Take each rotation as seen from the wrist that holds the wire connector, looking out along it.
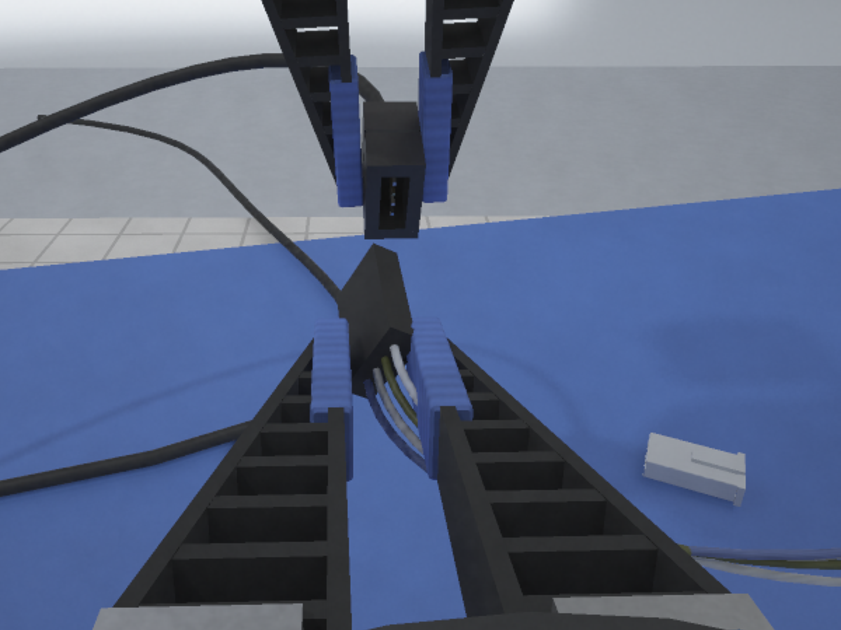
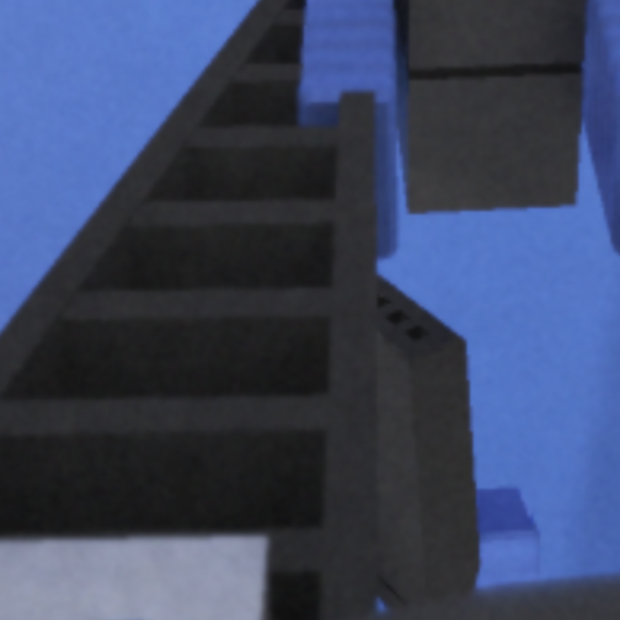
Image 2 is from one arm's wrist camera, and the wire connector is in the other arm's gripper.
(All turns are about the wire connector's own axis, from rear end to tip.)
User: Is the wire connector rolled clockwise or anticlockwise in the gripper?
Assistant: clockwise
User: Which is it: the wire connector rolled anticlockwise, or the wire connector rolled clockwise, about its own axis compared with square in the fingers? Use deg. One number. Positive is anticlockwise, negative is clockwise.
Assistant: -28.7
